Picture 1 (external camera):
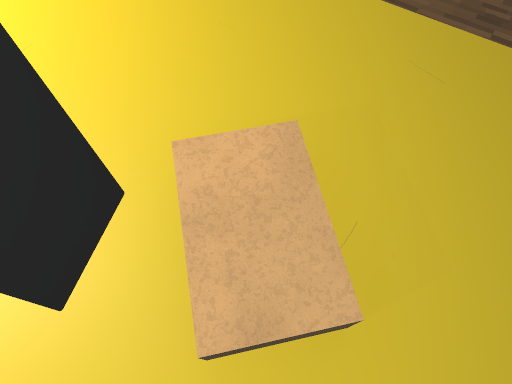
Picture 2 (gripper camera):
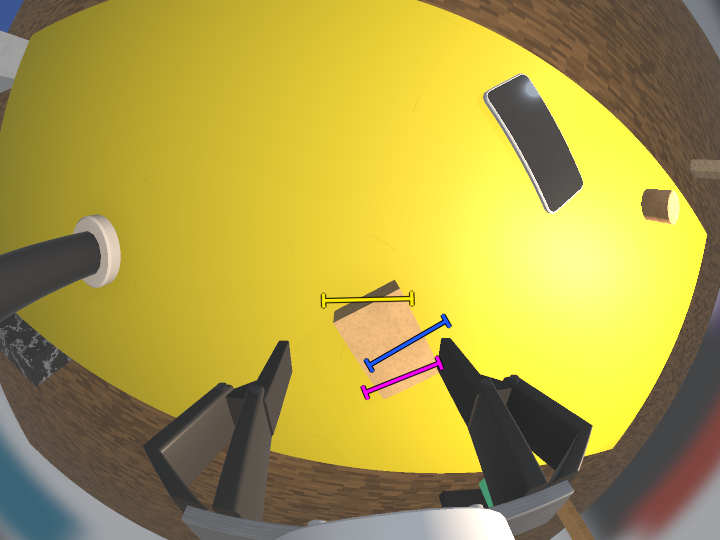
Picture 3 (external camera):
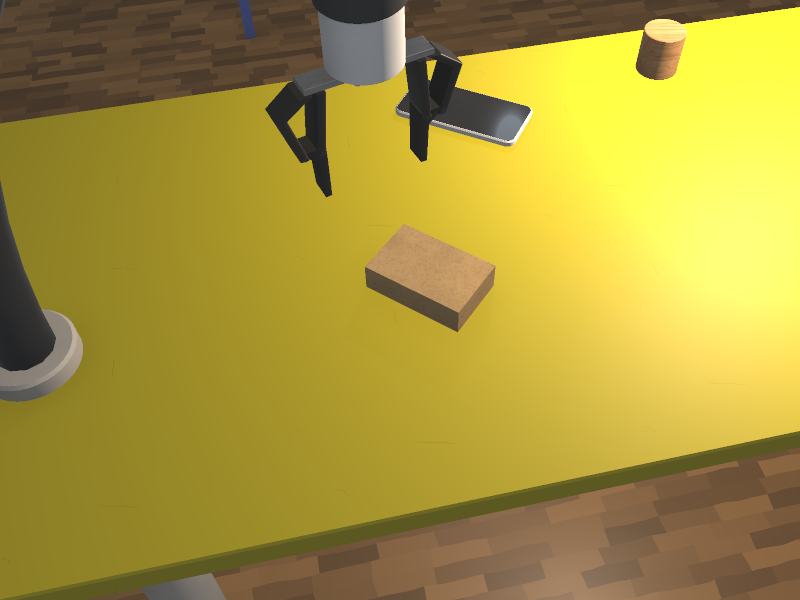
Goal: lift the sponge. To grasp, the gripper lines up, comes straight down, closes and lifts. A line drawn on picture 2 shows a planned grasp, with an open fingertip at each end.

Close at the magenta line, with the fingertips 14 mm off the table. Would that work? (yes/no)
yes
